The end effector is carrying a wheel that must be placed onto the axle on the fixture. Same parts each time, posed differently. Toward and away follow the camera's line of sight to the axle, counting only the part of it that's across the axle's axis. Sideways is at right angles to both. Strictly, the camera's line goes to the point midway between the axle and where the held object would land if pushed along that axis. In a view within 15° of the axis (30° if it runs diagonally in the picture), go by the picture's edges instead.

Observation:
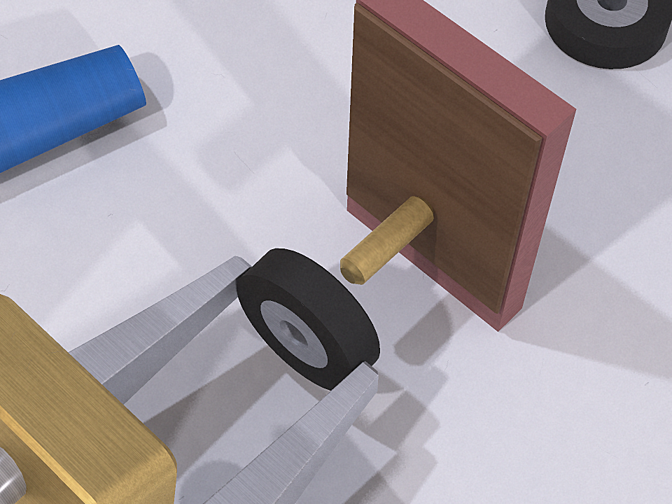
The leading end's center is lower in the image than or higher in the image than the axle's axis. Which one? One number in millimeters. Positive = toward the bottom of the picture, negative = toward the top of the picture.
1.6

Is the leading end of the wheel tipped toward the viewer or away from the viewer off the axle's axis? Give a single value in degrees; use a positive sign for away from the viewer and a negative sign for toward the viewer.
1

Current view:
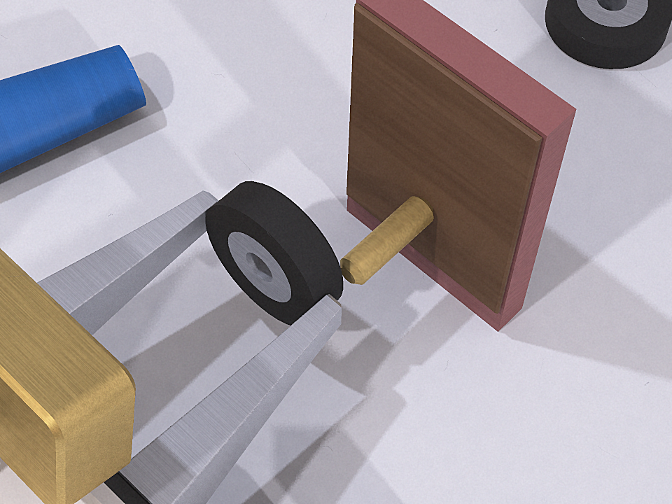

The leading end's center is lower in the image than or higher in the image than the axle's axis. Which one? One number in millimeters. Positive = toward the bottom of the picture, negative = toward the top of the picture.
-19.1

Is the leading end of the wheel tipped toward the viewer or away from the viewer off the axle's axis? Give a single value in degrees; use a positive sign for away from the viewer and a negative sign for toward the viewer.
2

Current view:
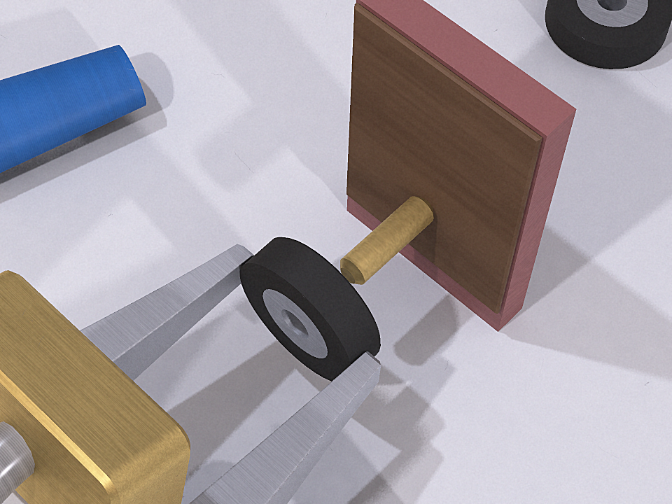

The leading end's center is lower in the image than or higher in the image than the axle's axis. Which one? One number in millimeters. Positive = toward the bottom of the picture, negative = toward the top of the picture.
0.0

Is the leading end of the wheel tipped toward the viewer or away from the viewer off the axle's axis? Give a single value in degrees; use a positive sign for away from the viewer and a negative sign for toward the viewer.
-1

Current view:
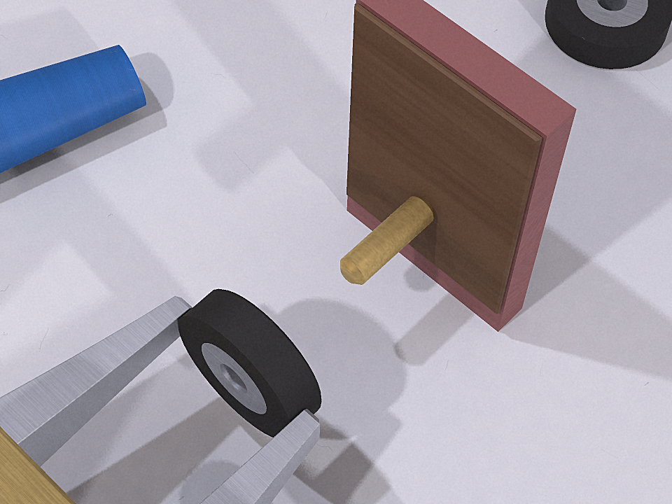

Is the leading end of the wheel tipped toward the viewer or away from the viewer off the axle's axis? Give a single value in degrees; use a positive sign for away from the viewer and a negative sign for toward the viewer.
0

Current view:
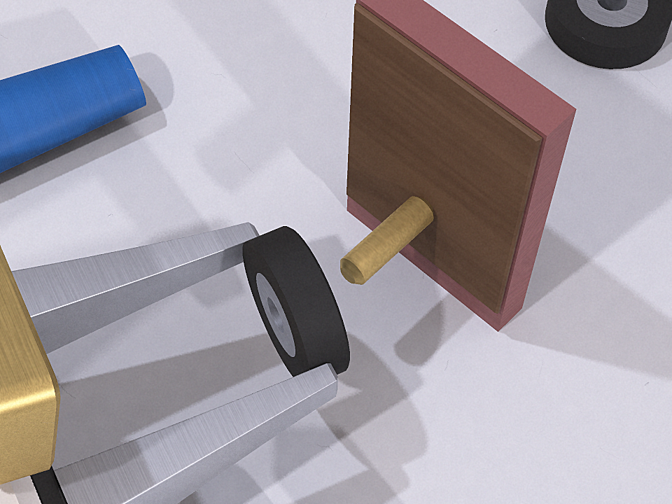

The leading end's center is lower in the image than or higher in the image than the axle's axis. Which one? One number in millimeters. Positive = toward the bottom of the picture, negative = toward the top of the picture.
-1.5

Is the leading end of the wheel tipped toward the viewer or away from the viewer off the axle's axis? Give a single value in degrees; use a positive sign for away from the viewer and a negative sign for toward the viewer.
-7

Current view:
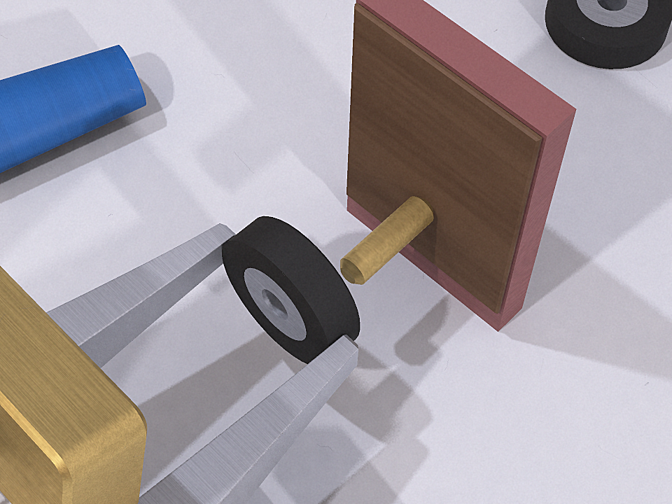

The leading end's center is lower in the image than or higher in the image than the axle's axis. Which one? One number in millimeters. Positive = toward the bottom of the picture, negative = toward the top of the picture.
-7.4

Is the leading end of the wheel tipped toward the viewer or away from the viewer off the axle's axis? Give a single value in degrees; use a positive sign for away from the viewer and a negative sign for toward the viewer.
0

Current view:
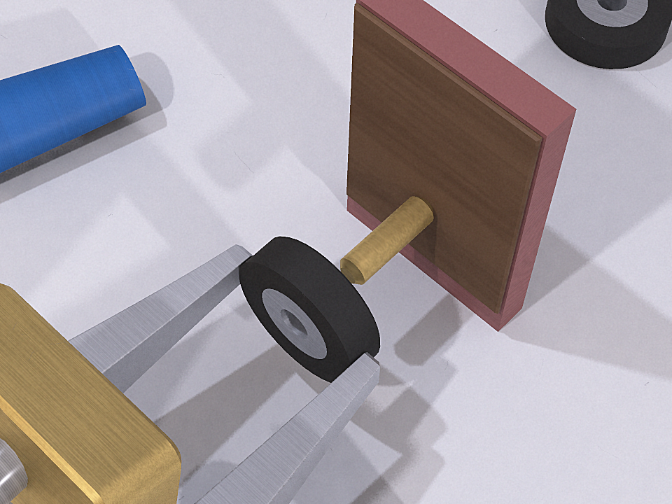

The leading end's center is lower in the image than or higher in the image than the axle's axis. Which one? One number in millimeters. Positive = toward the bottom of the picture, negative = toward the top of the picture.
0.0

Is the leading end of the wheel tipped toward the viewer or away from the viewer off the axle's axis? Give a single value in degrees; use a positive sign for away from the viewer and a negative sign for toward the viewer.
0

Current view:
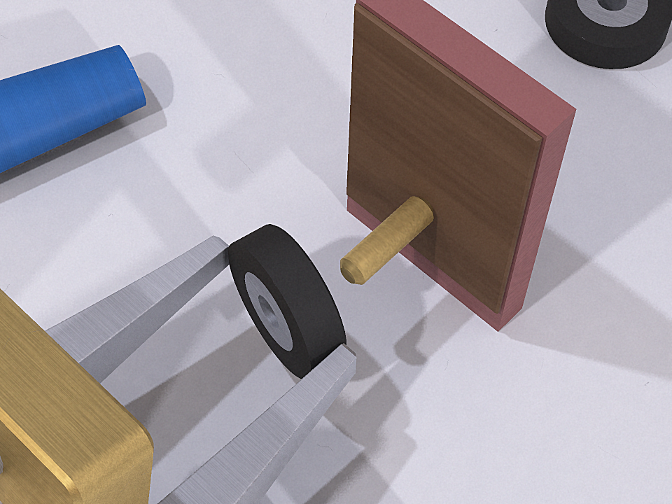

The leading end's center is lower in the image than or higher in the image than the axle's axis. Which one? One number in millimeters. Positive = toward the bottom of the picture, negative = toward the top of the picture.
-5.1

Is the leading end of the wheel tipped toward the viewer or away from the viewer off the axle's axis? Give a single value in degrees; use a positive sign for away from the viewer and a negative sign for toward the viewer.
-4
